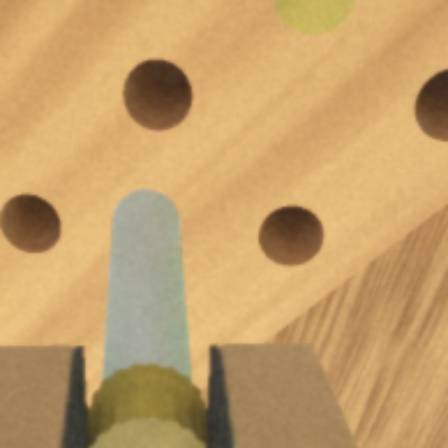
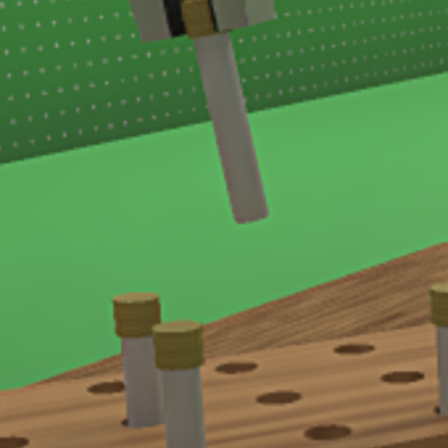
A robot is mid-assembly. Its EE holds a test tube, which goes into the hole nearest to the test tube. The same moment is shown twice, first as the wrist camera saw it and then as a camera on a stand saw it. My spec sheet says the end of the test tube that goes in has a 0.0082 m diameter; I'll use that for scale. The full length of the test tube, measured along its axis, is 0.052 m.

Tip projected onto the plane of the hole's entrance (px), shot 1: [183, 99]
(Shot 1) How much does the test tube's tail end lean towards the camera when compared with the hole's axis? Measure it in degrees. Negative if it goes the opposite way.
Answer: 6
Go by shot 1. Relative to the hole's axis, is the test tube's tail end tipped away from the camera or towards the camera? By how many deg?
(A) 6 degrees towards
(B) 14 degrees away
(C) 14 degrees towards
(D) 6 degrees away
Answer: A
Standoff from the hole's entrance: 42.8 mm
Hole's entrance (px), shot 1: [157, 95]
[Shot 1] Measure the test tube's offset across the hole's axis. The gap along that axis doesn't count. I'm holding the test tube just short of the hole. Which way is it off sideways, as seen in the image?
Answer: Right.
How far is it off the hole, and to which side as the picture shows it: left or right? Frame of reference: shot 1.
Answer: 3.9 mm to the right
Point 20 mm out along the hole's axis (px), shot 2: [273, 315]
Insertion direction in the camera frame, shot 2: [0.02, 0.97, 0.23]
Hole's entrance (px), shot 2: [279, 398]
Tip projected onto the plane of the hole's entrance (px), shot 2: [264, 396]
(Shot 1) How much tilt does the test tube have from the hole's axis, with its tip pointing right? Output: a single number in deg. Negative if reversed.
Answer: -7
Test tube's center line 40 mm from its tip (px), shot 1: [147, 394]
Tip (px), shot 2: [252, 219]
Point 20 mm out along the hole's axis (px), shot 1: [139, 144]
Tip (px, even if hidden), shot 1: [145, 219]
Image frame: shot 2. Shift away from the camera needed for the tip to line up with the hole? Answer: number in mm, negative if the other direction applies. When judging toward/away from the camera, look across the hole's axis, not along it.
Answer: -2.2
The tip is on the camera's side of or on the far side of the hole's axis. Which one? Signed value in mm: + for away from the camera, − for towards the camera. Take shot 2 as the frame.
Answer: 2.2
